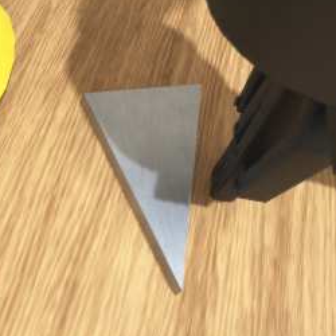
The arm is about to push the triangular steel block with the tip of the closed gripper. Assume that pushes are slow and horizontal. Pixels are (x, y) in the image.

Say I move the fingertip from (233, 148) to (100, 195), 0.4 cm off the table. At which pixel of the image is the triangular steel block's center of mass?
(151, 151)

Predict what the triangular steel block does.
It slides, and turns clockwise by about 25° (seen from above).
